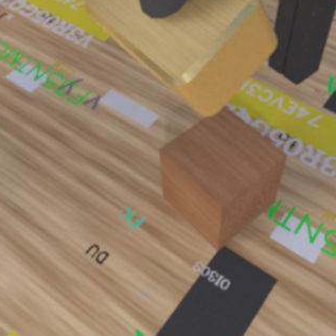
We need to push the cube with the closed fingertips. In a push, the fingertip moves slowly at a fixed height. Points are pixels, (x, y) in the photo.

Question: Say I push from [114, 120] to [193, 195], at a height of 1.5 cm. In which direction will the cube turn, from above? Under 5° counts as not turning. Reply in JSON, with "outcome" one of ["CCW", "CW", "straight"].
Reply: {"outcome": "CCW"}
